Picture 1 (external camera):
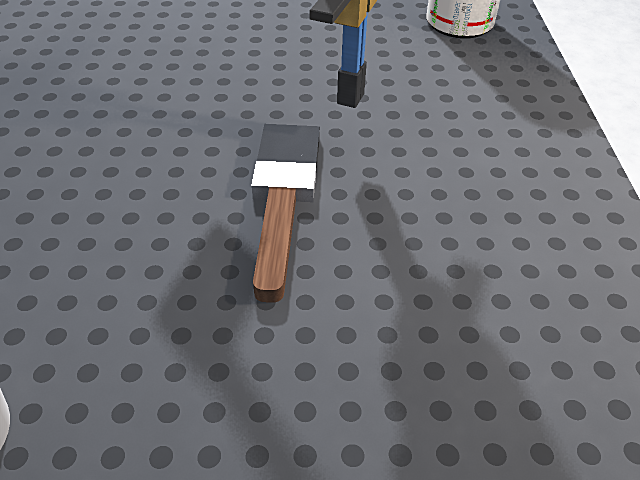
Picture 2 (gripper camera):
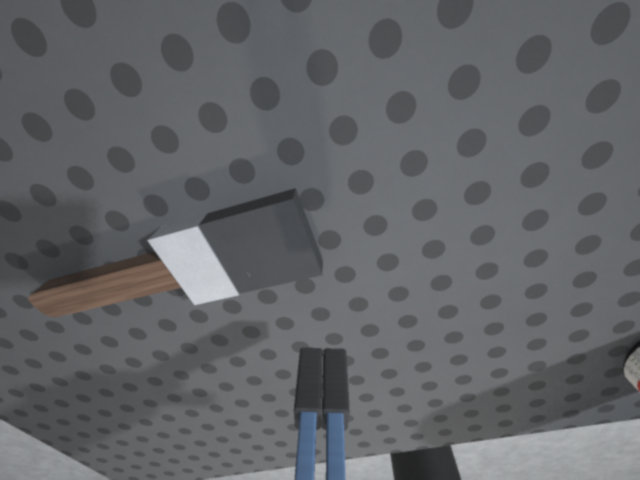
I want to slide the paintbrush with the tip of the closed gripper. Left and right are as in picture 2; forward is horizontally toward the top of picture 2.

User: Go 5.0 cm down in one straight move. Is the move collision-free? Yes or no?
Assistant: No
